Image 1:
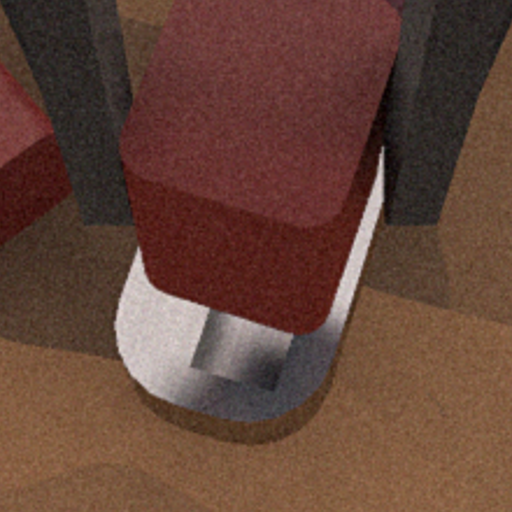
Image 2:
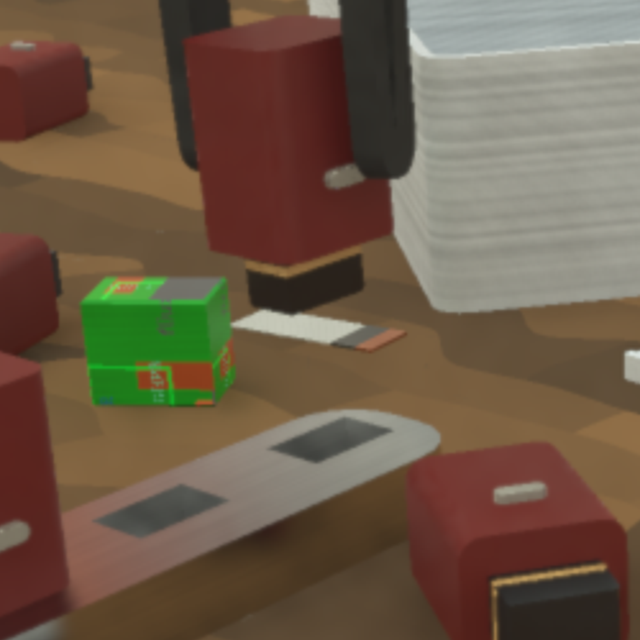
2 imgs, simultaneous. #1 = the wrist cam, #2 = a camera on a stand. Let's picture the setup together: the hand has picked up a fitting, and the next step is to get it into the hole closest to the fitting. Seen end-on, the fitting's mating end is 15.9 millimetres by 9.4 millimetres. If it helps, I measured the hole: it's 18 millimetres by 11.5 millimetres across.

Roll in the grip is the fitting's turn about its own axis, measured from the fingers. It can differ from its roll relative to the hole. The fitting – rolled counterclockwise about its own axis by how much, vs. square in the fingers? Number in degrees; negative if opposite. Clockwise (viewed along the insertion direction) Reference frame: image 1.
-19

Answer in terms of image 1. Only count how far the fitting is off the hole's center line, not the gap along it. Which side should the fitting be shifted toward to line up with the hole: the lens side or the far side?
the lens side

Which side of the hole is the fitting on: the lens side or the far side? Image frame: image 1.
the far side

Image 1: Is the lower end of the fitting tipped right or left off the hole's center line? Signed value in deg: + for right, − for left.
-1

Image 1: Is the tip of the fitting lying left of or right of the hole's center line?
right

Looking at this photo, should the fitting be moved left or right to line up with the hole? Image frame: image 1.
It should be moved left.

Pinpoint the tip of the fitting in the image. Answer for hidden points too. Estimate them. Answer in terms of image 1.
(262, 246)

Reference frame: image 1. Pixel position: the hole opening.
(253, 316)

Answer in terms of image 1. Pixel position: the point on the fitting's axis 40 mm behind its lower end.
(262, 93)

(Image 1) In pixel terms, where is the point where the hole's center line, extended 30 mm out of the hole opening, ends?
(245, 232)

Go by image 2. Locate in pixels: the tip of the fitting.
(308, 299)

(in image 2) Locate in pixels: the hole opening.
(331, 439)

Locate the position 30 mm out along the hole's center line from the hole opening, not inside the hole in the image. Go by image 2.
(317, 259)

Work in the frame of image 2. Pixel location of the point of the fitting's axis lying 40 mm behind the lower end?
(281, 42)

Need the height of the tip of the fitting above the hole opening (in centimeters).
2.37 cm

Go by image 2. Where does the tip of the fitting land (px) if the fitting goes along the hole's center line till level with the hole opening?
(319, 439)

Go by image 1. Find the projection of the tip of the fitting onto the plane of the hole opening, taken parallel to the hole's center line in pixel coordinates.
(266, 310)
